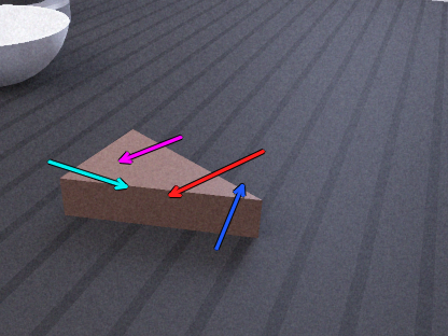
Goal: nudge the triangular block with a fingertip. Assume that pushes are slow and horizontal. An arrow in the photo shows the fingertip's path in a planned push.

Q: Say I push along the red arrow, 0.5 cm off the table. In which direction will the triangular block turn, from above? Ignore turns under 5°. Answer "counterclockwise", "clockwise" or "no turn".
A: clockwise
